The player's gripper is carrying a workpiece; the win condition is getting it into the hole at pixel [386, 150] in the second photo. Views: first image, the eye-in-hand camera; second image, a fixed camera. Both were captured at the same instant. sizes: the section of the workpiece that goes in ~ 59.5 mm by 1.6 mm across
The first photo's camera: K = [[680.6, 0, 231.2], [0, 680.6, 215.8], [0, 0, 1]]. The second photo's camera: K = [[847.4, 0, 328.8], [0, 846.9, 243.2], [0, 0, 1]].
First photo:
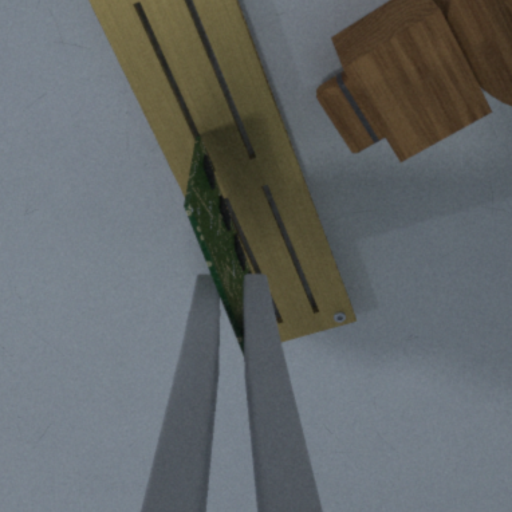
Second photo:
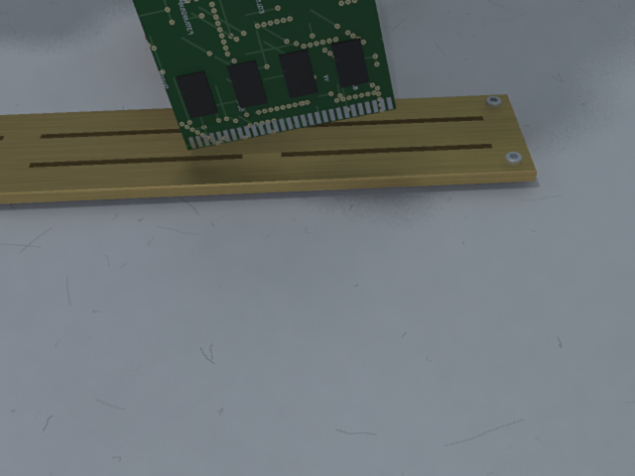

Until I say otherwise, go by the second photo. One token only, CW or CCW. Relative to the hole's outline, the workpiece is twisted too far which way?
CW
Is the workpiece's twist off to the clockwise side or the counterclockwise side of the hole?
clockwise
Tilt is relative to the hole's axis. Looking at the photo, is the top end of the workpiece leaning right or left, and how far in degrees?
Left, 11°
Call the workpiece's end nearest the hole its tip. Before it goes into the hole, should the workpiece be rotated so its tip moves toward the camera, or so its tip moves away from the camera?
It should be rotated so its tip moves away from the camera.
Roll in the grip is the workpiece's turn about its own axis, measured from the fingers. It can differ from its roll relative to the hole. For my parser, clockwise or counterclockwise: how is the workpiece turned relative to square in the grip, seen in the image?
counterclockwise
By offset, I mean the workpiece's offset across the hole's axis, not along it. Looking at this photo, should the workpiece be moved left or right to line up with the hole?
It should be moved right.
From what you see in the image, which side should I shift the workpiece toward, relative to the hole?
The right
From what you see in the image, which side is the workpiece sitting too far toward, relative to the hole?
The left
